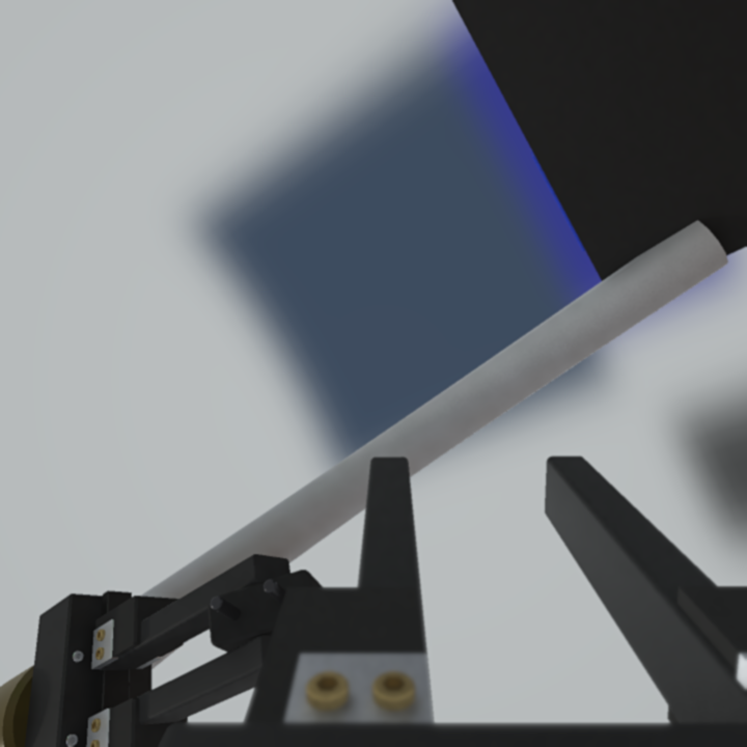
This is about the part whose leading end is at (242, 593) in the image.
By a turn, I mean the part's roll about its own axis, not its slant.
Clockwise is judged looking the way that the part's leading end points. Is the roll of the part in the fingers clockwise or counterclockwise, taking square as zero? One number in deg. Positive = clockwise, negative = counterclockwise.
2

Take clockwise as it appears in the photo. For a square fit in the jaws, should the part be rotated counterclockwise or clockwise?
Clockwise

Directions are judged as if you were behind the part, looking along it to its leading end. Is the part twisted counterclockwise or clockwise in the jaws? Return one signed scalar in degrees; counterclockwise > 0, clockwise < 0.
-2

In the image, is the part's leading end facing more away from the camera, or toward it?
Toward
